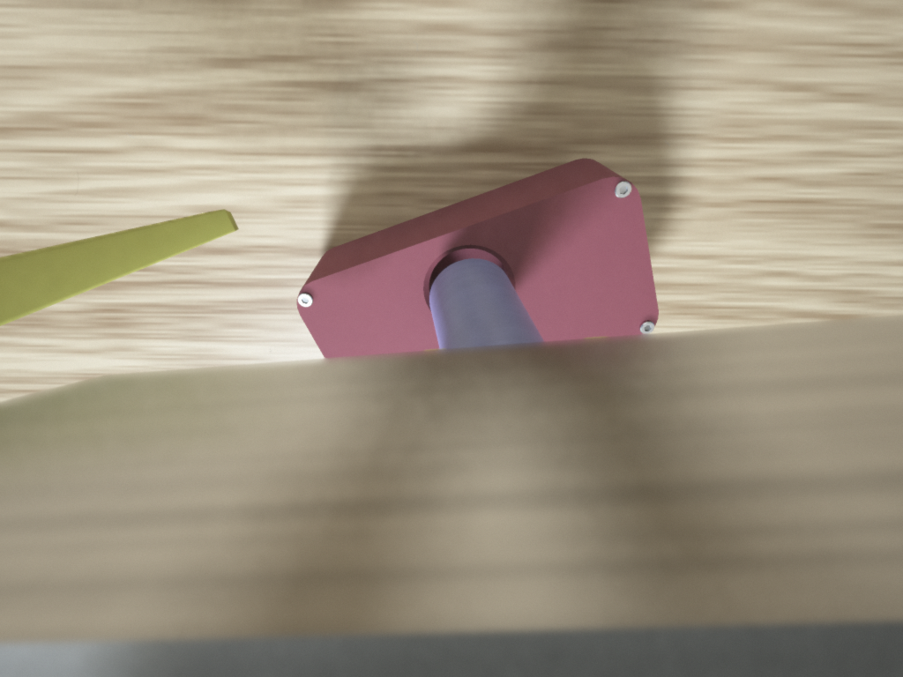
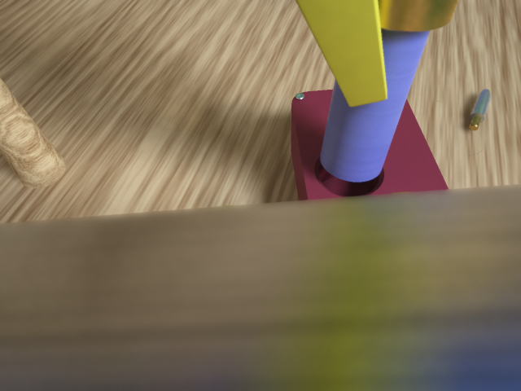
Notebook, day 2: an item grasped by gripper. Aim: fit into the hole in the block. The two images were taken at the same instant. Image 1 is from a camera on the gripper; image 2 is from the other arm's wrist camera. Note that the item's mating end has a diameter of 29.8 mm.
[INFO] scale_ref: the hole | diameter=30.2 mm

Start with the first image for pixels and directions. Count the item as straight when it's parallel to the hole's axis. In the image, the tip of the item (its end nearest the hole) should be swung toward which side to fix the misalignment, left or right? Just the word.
right
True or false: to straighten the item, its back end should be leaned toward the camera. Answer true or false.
true
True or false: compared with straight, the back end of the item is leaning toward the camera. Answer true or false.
false
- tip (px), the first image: [470, 297]
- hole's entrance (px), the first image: [469, 289]
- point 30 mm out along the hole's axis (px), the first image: [473, 327]
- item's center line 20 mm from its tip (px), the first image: [481, 325]
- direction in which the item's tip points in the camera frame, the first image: [-0.15, -0.53, 0.83]
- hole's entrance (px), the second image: [349, 170]
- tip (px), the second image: [350, 160]
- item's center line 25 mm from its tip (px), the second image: [362, 117]
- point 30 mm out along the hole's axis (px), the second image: [357, 125]
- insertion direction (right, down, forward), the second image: [0.05, 0.61, 0.79]
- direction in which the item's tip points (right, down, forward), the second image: [-0.04, 0.70, 0.71]
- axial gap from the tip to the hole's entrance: 7 mm
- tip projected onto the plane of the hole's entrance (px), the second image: [349, 170]
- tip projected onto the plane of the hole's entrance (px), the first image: [469, 289]
